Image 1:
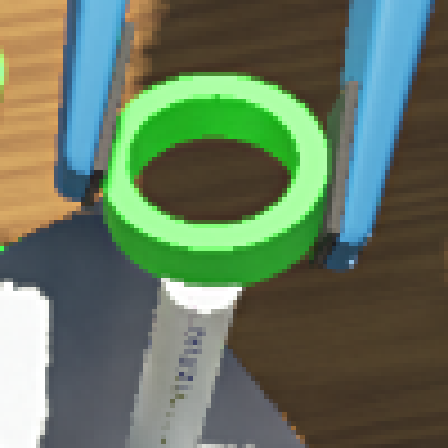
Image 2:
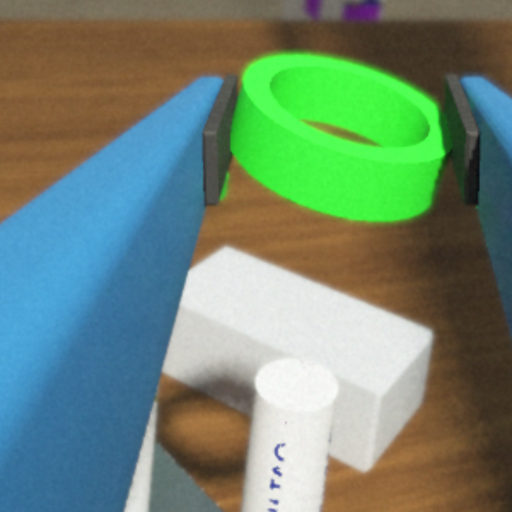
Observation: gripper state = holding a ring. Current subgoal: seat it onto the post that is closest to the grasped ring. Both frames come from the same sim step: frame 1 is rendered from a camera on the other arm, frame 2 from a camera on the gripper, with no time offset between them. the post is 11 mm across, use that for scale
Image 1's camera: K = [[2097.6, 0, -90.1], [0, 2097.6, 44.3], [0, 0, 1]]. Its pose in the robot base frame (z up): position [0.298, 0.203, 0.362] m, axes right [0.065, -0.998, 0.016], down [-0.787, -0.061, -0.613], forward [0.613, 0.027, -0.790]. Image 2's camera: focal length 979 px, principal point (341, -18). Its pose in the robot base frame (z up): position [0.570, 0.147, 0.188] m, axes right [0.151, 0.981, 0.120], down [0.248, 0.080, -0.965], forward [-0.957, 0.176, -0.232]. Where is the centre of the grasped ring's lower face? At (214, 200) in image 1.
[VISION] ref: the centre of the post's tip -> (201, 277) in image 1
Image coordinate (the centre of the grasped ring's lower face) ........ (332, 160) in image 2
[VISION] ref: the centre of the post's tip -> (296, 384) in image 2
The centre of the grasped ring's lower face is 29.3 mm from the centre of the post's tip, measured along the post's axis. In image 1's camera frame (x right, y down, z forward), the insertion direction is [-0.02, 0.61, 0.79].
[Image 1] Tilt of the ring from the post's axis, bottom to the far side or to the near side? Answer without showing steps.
near side
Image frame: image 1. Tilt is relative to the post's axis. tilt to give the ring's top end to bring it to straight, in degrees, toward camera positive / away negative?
+3°
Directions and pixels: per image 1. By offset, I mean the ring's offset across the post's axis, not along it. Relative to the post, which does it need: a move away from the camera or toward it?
away
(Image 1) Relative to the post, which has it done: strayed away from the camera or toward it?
toward
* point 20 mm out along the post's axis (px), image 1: (220, 199)
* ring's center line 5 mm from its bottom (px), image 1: (213, 176)
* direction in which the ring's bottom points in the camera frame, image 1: [0.13, 0.68, 0.72]
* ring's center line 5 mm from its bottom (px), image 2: (343, 127)
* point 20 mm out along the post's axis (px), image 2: (314, 248)
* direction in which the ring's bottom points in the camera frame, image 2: [-0.28, 0.92, 0.29]
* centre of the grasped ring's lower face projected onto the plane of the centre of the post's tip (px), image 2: (307, 354)
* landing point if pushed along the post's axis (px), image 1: (186, 316)
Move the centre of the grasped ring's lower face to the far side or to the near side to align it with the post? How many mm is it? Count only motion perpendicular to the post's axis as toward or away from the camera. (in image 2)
6.9 mm to the near side
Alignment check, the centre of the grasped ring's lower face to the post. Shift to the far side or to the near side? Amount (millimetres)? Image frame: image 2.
6.9 mm to the near side
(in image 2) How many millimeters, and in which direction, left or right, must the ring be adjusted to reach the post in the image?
0.9 mm, left
